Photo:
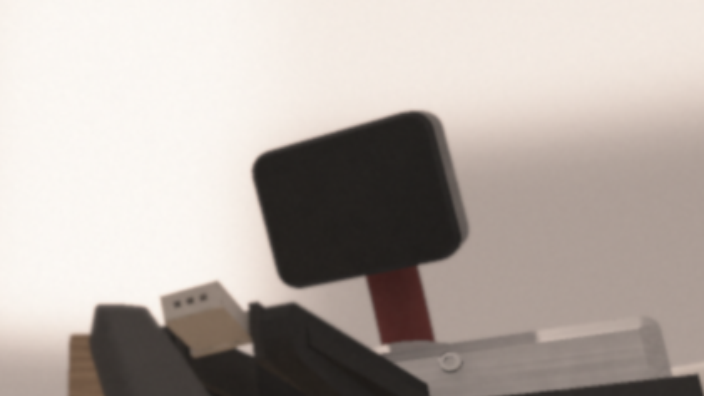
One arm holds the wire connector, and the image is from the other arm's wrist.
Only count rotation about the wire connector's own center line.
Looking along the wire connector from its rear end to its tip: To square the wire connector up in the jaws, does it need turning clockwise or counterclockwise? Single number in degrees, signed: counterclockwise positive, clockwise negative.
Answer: 7
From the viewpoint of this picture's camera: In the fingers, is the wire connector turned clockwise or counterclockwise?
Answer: counterclockwise
